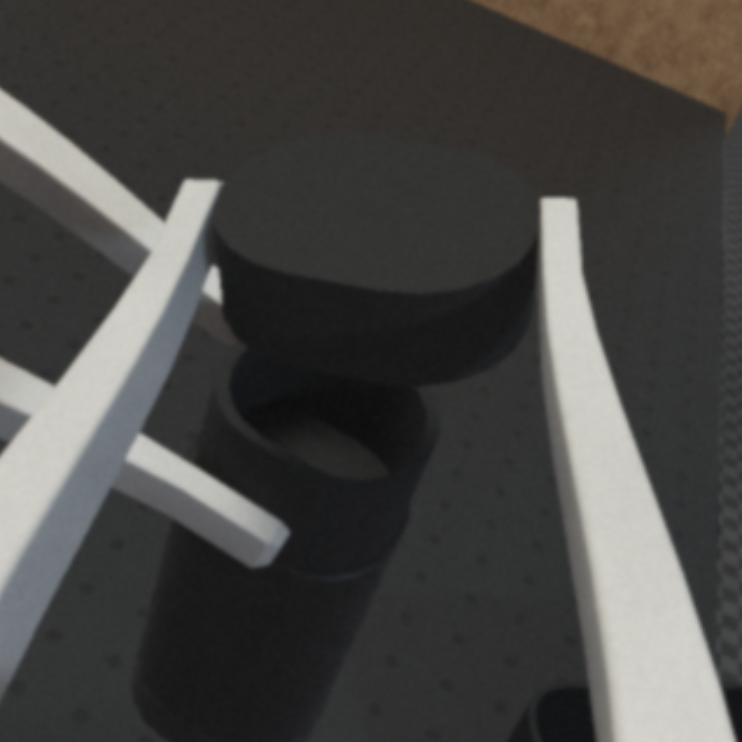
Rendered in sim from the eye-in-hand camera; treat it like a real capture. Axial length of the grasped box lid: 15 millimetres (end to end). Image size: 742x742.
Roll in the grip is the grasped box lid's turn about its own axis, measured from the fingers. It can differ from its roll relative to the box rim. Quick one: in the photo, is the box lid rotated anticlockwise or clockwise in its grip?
It's rotated clockwise in its grip.
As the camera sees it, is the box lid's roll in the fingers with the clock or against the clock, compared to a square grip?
with the clock
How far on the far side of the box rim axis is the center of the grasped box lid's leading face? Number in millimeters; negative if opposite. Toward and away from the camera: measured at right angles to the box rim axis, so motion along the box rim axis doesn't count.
-10.8
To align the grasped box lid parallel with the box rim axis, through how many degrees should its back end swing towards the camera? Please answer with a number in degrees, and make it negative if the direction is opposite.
4
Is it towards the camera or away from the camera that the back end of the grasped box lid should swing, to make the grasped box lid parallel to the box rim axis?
Towards
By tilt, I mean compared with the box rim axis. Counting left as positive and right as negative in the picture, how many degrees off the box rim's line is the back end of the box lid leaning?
16°
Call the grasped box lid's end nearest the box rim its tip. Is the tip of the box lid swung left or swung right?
It's swung right.
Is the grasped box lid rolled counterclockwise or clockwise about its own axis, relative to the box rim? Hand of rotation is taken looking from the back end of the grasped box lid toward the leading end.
Counterclockwise
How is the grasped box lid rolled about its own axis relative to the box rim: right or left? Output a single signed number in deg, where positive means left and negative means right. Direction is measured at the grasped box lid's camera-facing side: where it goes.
-10
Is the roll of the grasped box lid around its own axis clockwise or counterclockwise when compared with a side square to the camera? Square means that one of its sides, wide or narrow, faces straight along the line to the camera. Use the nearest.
Clockwise
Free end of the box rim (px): (330, 399)
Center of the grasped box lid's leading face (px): (380, 296)
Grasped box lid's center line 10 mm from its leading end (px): (379, 236)
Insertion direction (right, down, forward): [-0.33, 0.74, 0.58]
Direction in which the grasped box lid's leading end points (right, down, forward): [-0.07, 0.84, 0.54]
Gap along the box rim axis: 35.6 mm
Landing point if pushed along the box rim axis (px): (322, 454)
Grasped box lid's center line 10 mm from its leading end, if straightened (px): (399, 244)
